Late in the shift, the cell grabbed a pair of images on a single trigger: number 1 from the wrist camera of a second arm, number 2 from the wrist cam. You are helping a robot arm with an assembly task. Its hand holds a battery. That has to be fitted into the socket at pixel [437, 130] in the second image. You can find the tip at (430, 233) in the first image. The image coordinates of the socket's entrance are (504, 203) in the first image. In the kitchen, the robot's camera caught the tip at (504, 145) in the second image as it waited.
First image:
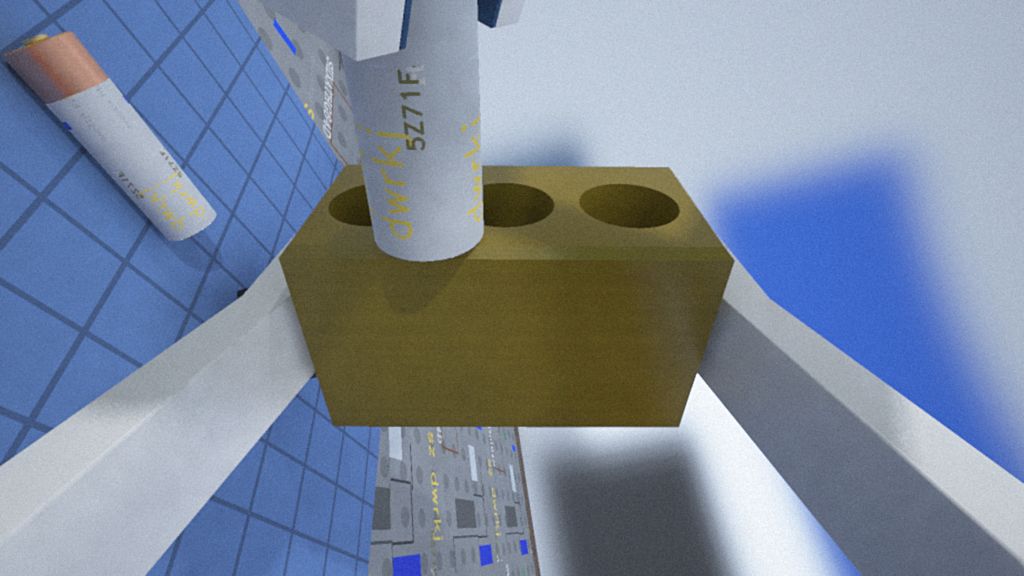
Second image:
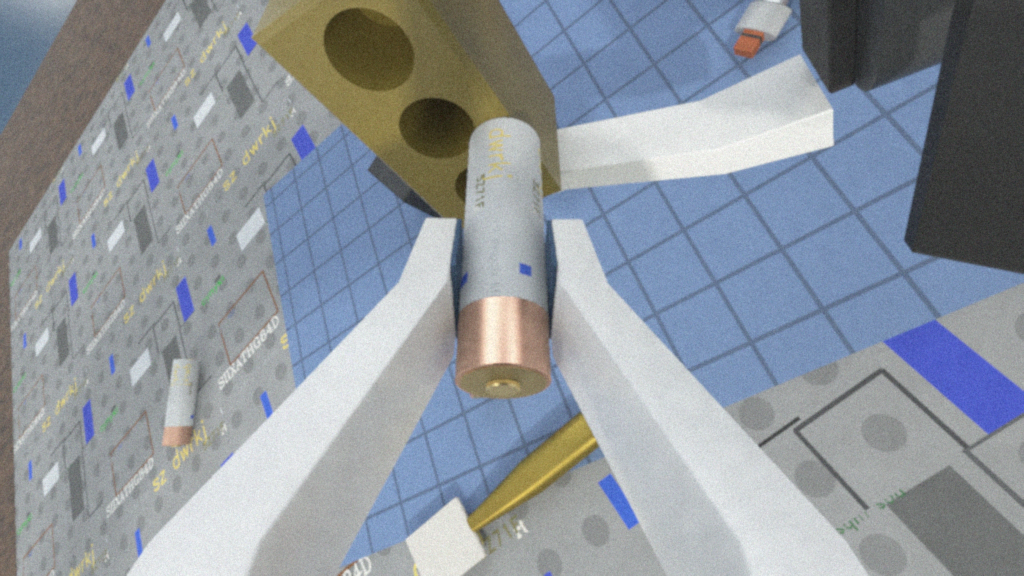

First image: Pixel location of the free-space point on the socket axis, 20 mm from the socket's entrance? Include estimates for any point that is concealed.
(504, 94)

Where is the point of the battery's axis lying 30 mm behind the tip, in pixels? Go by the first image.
(410, 38)

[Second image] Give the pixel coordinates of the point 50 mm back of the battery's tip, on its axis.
(503, 314)

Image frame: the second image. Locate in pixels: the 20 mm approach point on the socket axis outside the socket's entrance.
(430, 189)

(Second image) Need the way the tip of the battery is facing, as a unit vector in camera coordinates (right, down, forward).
[0.00, -0.85, 0.53]

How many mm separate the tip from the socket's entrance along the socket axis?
0 mm

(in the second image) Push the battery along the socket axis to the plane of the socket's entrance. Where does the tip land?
(504, 145)

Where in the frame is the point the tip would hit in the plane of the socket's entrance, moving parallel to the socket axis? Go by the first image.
(430, 234)

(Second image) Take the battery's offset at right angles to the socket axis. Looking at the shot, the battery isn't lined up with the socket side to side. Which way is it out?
Right

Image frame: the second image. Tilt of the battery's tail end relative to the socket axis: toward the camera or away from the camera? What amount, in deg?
0 degrees

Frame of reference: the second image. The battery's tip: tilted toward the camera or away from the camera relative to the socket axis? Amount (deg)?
0 degrees

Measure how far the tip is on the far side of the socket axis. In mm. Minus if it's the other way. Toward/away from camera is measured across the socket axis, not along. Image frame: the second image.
3

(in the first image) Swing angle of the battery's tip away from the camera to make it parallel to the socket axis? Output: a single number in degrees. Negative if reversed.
0
